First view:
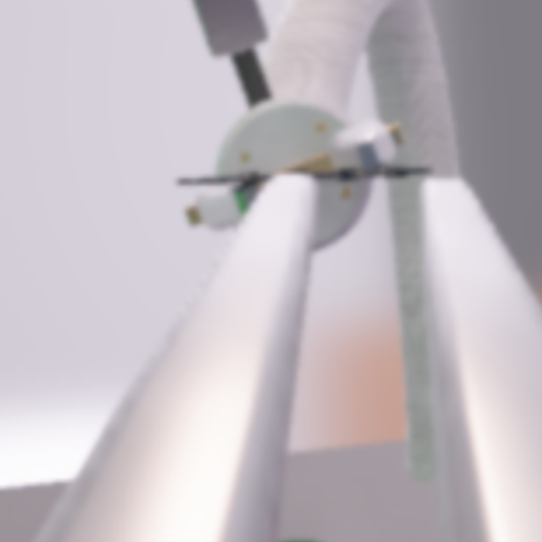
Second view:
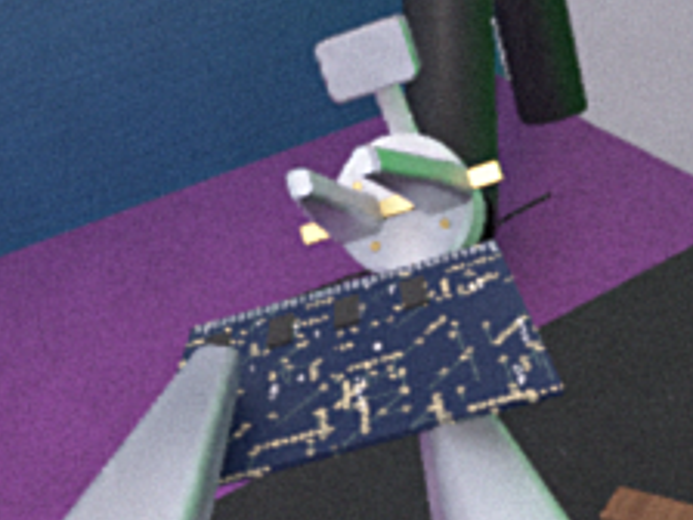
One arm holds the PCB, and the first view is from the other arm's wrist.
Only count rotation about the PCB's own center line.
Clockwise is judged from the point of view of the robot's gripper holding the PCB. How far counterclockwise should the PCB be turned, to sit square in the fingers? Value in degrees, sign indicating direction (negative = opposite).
-19
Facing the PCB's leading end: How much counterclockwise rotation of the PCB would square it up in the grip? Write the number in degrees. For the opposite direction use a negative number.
19
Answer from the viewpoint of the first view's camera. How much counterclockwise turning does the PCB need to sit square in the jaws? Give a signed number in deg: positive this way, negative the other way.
19
